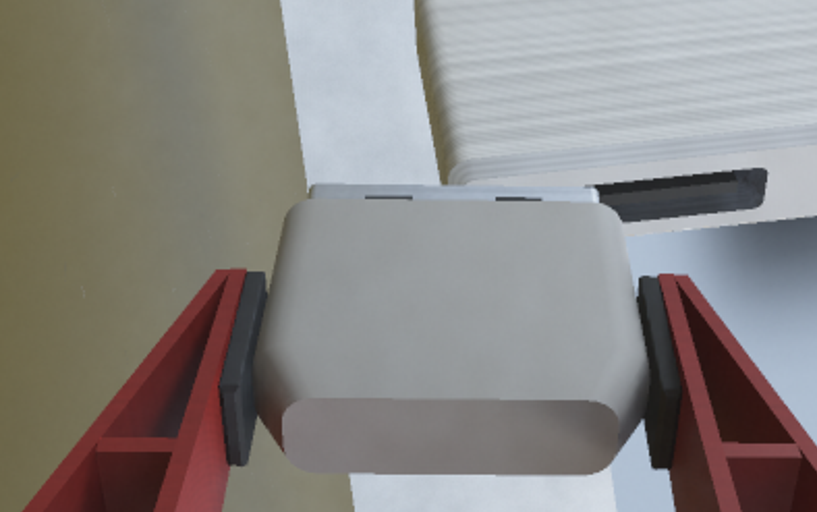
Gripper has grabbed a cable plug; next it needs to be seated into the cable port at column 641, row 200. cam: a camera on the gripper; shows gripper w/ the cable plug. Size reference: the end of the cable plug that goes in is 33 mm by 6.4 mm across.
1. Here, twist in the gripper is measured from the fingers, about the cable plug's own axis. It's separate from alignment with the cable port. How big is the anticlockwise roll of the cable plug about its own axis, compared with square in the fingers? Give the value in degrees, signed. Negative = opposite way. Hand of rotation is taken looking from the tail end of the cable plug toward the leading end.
0
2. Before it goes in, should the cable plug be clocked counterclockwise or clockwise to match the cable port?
counterclockwise
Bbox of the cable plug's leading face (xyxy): [309, 182, 598, 232]
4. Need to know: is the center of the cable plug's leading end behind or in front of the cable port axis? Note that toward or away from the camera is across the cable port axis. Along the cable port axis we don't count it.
In front
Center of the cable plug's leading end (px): (453, 207)
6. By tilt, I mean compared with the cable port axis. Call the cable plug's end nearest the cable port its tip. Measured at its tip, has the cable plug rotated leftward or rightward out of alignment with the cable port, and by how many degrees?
Rightward, 6°
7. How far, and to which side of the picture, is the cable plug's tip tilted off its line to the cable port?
6° to the right
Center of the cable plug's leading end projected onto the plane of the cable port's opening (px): (441, 142)
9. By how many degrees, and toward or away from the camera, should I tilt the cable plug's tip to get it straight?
8 degrees, toward the camera.
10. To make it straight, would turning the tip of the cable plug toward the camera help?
Yes
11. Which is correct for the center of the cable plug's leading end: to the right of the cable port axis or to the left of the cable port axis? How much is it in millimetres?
22.4 mm left
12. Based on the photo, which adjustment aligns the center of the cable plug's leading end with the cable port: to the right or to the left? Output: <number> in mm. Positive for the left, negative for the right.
-22.4
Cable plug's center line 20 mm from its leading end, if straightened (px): (477, 332)
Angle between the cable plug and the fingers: 0°
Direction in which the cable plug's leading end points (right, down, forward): [-0.01, -0.52, 0.86]
